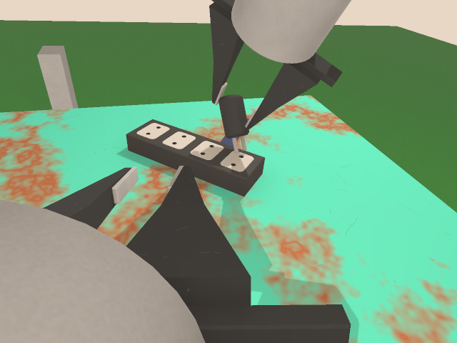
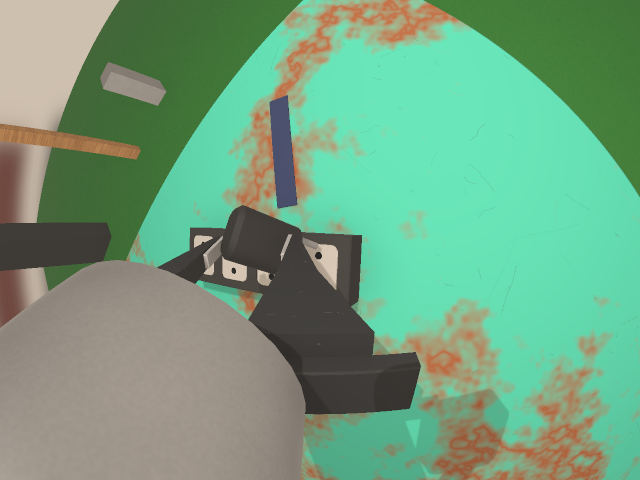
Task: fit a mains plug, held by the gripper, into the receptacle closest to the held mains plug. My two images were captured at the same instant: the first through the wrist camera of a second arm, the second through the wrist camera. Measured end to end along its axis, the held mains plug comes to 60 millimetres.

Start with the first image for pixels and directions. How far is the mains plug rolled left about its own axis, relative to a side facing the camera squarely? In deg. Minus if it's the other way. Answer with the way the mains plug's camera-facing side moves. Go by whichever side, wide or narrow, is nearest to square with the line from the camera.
28
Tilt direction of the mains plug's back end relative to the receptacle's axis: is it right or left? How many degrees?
Left, 17°
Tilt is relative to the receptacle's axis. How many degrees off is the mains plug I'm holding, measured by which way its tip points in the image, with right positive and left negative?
17°
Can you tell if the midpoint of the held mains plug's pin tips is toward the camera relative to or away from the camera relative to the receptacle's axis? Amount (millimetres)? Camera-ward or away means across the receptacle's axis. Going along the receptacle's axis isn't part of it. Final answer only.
Away, 7 mm
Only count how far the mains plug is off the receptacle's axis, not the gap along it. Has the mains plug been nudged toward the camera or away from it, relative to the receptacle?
Away from it
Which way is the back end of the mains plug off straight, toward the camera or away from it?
Away from the camera, by 29°.
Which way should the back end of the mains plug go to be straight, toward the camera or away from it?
Toward the camera, by 29°.
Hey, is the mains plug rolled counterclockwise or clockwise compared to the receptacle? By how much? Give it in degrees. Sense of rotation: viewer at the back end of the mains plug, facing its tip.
0°
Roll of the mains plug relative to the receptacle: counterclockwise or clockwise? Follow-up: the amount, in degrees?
0°
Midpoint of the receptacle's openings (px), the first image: (237, 160)
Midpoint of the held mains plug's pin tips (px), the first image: (240, 151)
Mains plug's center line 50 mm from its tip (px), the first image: (232, 105)
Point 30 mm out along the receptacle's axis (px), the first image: (240, 136)
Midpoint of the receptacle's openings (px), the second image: (318, 269)
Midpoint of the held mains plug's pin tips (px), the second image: (313, 260)
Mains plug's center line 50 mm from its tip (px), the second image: (244, 236)
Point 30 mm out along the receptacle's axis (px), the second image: (295, 275)
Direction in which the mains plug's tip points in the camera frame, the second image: [0.76, 0.31, 0.57]
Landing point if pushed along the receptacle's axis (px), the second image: (318, 259)
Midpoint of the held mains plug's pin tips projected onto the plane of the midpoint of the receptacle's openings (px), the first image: (240, 157)
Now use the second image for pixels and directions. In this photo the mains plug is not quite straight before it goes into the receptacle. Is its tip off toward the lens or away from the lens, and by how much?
Toward the lens, 22°
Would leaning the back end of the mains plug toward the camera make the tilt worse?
No
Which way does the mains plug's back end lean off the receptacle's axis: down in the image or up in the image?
Up
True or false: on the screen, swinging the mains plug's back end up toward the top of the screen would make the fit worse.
True
